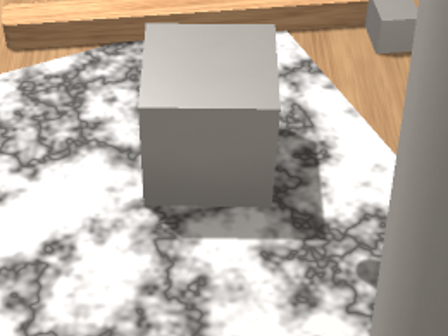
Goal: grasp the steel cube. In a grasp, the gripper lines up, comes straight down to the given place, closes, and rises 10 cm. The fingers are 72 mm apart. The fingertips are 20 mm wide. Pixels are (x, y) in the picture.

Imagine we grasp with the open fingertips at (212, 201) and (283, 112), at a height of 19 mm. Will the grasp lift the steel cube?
No
